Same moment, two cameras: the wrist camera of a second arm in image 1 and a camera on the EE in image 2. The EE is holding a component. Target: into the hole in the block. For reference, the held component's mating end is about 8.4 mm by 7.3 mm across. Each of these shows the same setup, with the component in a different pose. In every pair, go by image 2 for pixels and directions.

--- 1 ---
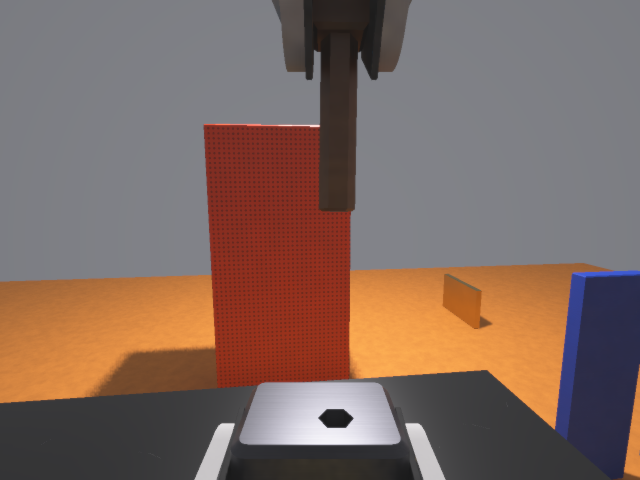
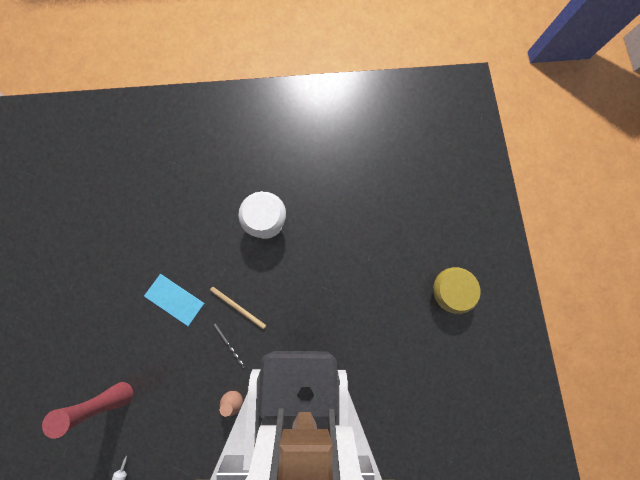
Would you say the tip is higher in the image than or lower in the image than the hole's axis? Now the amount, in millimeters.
lower, 1.6 mm
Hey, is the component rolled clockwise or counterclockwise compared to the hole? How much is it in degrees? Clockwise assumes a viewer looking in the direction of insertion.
0.0°
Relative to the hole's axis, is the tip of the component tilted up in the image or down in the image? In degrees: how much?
down, 1.5°
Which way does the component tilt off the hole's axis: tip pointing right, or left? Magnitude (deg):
left, 0.7°
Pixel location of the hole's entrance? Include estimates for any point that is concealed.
(305, 395)
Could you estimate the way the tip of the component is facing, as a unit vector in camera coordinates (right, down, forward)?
[-0.05, 0.30, 0.95]

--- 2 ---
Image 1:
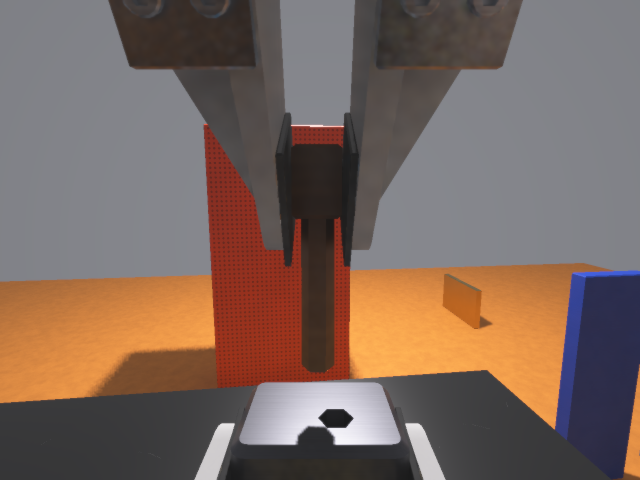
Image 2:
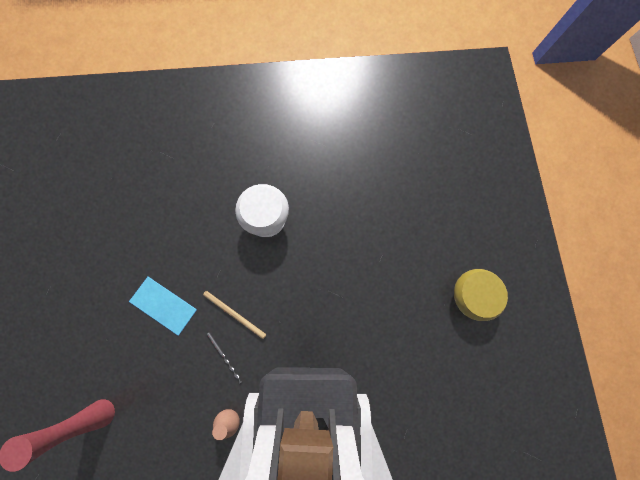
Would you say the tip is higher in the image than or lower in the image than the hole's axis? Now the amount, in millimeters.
higher, 4.7 mm
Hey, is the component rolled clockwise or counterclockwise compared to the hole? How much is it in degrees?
clockwise, 2.5°
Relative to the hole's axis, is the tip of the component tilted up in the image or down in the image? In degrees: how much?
0.0°
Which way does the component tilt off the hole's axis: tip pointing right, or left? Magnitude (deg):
0.0°
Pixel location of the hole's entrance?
(317, 428)
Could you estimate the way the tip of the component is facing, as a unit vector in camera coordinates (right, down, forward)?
[-0.03, 0.29, 0.96]
